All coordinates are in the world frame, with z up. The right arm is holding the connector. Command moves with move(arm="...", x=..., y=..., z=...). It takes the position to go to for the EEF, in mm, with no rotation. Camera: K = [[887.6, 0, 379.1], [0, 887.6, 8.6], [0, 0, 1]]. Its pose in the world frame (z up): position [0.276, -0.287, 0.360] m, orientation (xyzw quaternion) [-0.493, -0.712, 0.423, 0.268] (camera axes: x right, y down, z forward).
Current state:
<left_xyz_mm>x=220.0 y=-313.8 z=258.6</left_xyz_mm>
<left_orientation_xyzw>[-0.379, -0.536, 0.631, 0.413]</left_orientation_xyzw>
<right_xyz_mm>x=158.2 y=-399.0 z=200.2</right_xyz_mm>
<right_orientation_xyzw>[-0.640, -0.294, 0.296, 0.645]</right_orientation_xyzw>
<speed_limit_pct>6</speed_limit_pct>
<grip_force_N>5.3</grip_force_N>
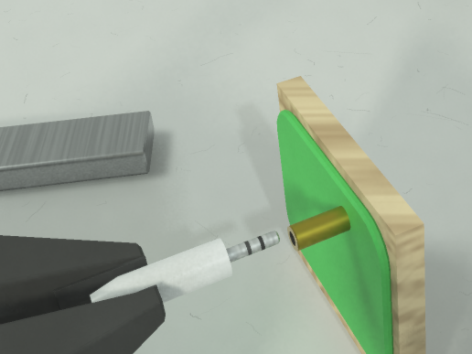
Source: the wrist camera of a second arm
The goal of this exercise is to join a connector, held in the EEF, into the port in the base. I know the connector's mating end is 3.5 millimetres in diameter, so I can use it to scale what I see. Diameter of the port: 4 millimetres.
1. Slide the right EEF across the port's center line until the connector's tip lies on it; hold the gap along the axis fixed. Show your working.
Now at x=158.2 y=-399.0 z=200.2
Move by x=-0.6 y=-0.7 z=-3.5
x: 158.2 - 0.6 = 157.6
y: -399.0 - 0.7 = -399.7
z: 200.2 - 3.5 = 196.7
Answer: move(arm="right", x=157.6, y=-399.7, z=196.7)
